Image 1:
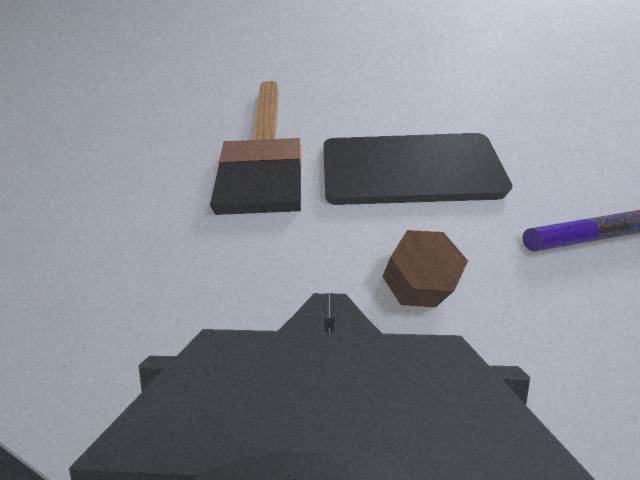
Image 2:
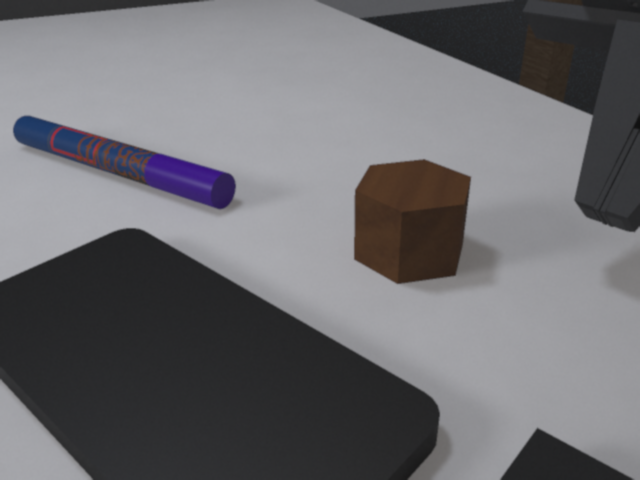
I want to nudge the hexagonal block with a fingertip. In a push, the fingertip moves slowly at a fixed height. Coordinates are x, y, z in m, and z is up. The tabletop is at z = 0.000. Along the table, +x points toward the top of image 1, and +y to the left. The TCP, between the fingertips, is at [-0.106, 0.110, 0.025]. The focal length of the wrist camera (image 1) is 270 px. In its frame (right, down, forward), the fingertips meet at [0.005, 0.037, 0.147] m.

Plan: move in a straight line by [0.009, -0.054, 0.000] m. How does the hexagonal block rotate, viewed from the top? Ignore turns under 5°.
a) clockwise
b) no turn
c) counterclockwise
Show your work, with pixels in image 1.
The push goes from [329, 307] to [426, 291].
In image 1, it goes mostly right.
The center of mass is at [421, 269]. Projected to the push's height, it's at [426, 261].
The push's line passes below the center of mass.
Pushing right, below the center of mass, turns it counterclockwise.
Answer: c

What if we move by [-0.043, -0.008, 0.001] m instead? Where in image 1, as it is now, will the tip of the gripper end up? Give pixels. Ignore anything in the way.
[348, 399]

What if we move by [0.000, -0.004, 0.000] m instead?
[337, 307]

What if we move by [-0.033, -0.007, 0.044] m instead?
[351, 364]

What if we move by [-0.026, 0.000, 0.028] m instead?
[331, 349]
